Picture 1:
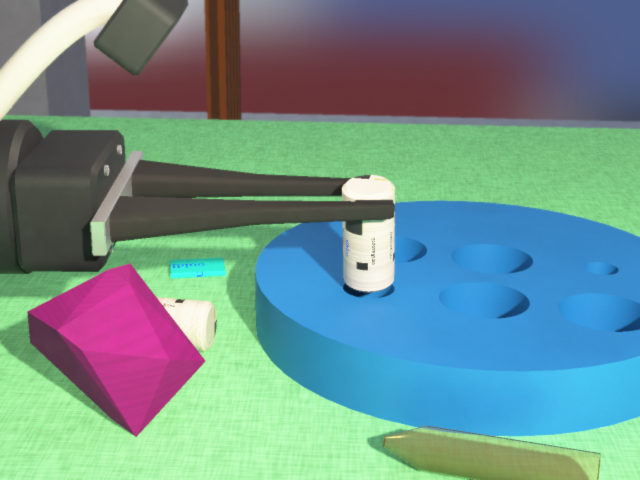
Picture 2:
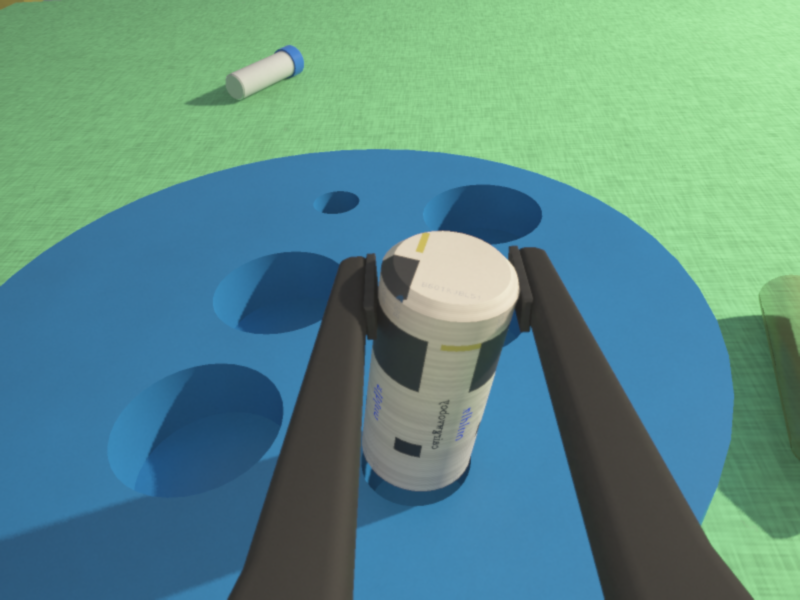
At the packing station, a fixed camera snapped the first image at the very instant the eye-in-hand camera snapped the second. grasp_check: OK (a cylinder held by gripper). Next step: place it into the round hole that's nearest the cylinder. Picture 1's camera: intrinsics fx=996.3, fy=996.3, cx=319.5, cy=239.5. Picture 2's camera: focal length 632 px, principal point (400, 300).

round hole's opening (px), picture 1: (368, 288)
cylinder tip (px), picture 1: (368, 281)
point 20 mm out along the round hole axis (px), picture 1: (370, 249)
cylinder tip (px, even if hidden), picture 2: (415, 448)
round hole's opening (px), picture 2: (415, 458)
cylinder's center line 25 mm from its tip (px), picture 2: (430, 373)
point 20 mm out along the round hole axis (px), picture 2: (411, 398)
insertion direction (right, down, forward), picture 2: [0.06, 0.79, 0.62]
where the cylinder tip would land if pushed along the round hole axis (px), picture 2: (416, 458)
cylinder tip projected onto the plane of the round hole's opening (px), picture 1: (368, 288)

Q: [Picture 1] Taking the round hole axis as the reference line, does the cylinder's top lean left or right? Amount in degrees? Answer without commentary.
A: left, 2 degrees

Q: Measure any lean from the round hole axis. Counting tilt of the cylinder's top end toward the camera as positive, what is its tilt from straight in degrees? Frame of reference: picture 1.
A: 10°

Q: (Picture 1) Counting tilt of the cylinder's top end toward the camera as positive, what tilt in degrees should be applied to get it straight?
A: -10°

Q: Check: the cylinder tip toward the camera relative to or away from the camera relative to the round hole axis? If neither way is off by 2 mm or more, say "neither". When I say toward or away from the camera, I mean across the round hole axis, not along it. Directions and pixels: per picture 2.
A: neither

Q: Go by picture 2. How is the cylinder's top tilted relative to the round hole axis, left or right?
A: right

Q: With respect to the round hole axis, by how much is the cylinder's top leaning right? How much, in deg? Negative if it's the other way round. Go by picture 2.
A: 9
